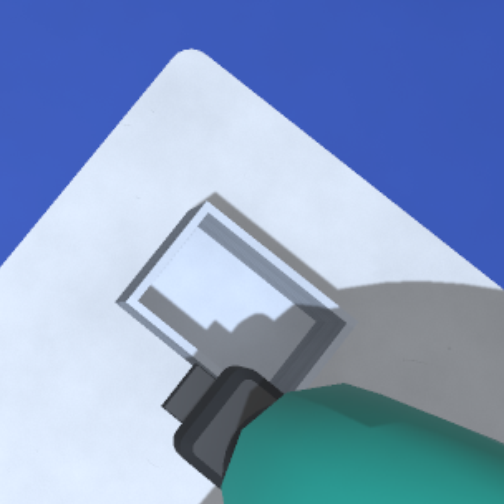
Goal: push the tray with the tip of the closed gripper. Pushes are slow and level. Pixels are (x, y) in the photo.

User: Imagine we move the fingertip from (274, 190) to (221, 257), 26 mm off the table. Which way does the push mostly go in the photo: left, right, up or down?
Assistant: down

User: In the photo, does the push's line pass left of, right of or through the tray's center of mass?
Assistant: Left of it

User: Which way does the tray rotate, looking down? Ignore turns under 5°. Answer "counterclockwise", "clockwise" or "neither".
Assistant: counterclockwise
